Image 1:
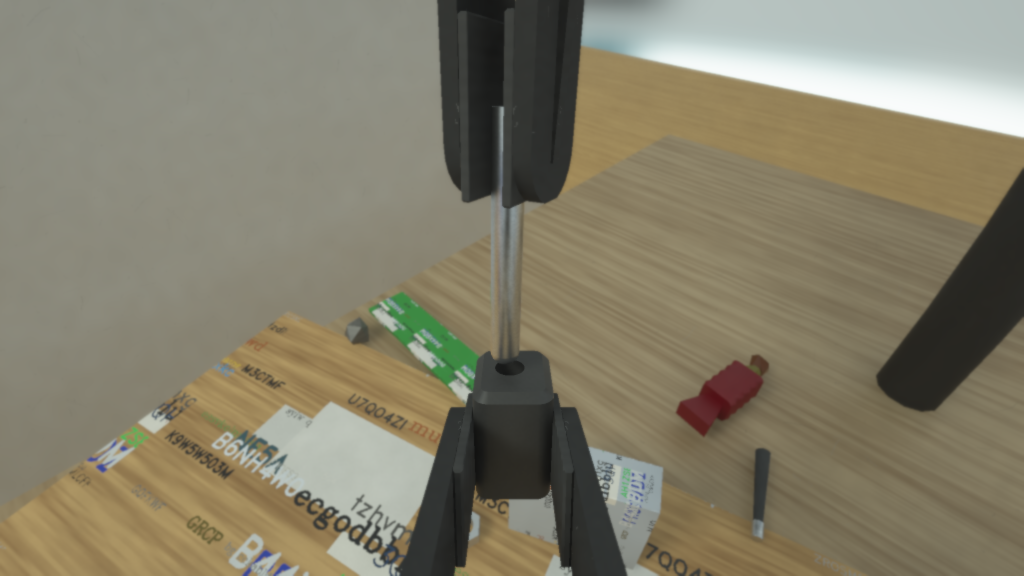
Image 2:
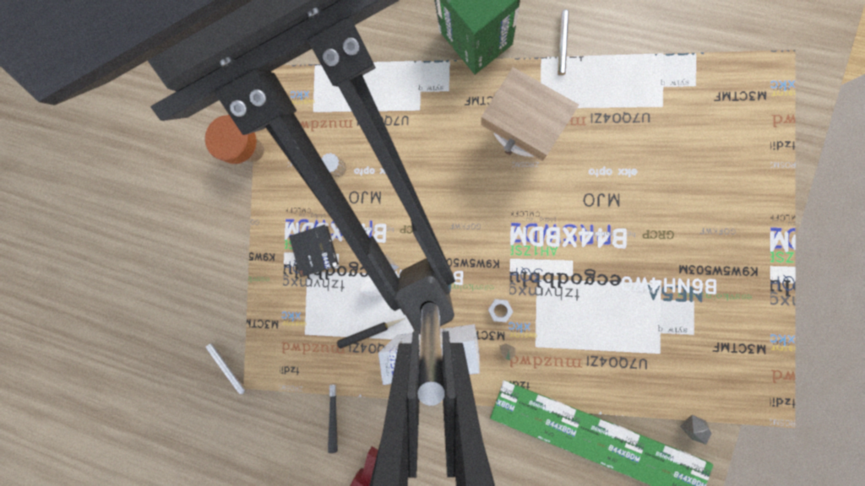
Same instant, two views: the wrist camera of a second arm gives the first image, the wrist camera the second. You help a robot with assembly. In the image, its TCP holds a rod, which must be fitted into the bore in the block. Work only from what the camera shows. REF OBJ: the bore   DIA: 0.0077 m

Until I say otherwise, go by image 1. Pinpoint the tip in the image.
[504, 362]
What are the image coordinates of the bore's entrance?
[509, 367]
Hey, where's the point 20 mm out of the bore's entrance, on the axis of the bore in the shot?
[509, 296]
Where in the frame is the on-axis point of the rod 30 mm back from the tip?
[506, 249]
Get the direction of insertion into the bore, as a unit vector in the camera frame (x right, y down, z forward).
[0.00, 0.93, 0.37]
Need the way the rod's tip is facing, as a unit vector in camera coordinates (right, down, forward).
[-0.02, 0.92, 0.39]
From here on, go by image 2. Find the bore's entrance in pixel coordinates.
[428, 309]
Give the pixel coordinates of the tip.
[430, 308]
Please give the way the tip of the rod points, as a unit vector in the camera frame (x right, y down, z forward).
[-0.01, -0.23, 0.97]
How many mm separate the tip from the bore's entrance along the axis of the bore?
2.1 mm
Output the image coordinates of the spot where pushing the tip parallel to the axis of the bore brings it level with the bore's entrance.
[430, 306]
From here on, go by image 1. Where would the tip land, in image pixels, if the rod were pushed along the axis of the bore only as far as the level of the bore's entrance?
[504, 369]
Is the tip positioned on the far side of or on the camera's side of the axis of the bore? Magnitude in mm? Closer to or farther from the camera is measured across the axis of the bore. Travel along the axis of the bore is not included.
camera's side, 0.8 mm
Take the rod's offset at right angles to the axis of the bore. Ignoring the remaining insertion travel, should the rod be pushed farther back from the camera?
Yes.
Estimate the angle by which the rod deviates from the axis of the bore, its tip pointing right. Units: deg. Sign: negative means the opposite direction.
-1
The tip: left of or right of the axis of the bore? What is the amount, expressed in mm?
left, 1.3 mm
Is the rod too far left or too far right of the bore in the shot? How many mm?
Left, 1.3 mm
